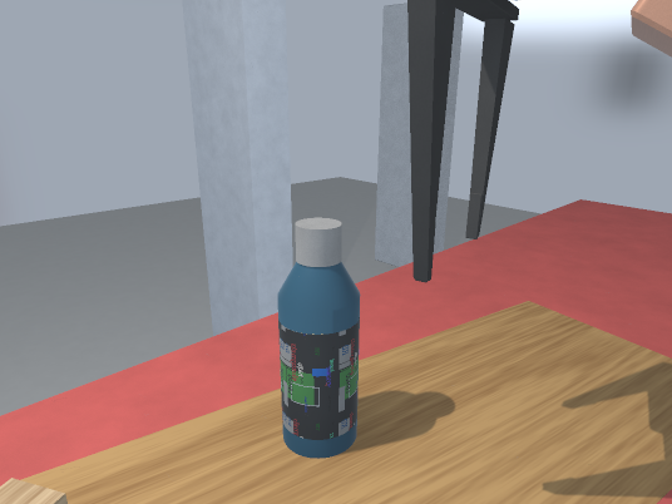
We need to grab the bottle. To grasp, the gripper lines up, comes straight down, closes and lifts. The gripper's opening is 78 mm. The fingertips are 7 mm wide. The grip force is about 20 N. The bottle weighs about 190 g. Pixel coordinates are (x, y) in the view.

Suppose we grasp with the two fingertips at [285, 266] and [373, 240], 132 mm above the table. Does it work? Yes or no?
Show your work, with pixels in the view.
Way in: clear.
The fingers overlap it by 21 mm from their tips.
Width at the pads: 29 mm
Once gripped, the pads press on it head-on.
Weight: about 190 g
Center of mass: [319, 352], 0 mm horizontally from the middle of where it's gripped
The pads can hold that.
Answer: Yes
